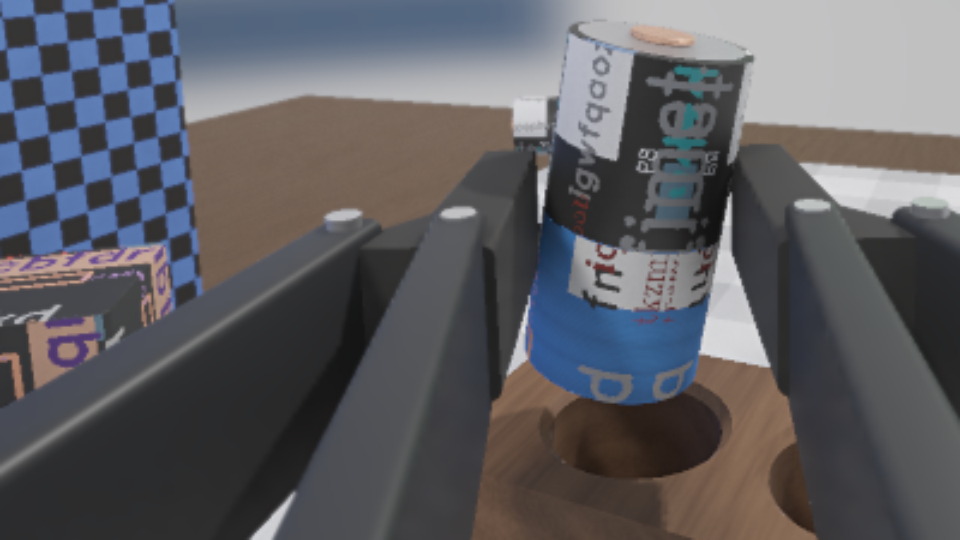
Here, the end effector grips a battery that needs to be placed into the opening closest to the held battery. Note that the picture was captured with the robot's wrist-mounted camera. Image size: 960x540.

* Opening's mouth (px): (635, 419)
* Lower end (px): (610, 352)
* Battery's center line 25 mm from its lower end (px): (630, 230)
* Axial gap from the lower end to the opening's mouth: 1.56 cm
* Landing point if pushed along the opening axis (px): (612, 429)
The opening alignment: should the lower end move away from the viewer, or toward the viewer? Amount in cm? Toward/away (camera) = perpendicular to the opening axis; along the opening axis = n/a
0.33 cm away
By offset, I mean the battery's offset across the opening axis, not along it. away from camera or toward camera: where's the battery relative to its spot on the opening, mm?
toward camera, 3.3 mm
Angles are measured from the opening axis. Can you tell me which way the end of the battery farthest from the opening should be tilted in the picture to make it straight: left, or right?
Left
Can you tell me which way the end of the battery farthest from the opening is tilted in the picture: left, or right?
Right
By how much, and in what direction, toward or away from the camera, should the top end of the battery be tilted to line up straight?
4° away from the camera
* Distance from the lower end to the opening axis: 0.55 cm
